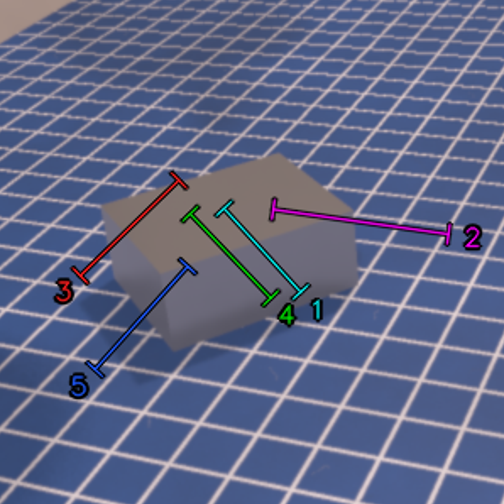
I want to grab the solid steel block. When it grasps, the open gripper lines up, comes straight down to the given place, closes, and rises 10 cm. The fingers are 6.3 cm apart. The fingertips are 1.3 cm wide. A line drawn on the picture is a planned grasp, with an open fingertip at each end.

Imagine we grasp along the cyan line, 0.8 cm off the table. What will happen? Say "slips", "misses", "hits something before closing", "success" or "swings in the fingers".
success
